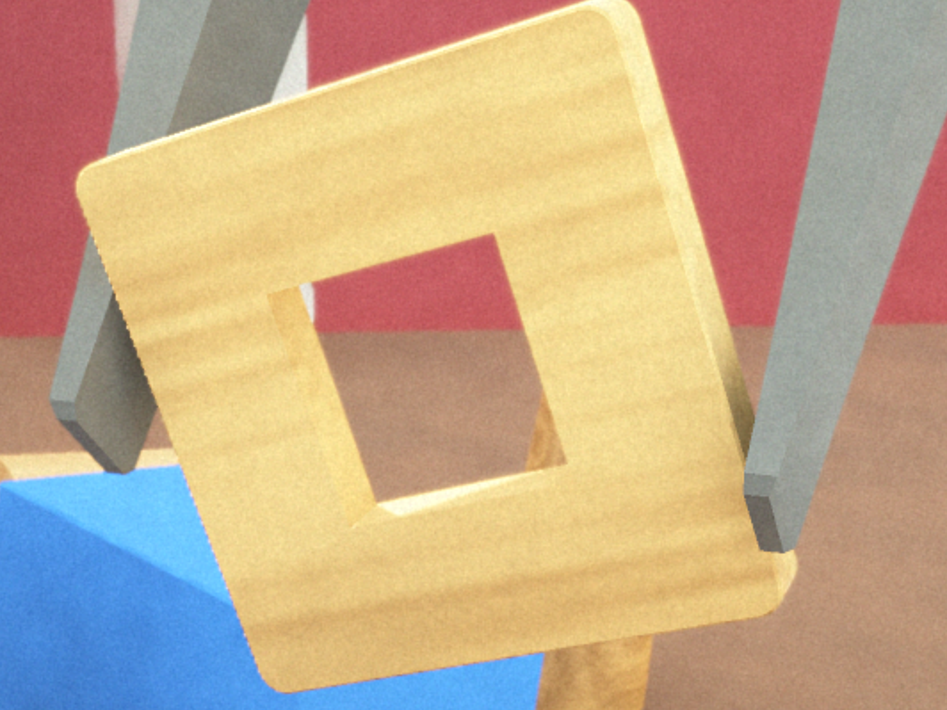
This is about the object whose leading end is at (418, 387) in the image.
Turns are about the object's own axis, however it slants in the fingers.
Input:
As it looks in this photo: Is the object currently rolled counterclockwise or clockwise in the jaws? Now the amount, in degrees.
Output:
Counterclockwise, 18 degrees

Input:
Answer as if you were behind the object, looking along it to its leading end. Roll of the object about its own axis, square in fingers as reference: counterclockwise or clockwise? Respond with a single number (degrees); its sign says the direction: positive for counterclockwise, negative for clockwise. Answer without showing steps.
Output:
-18
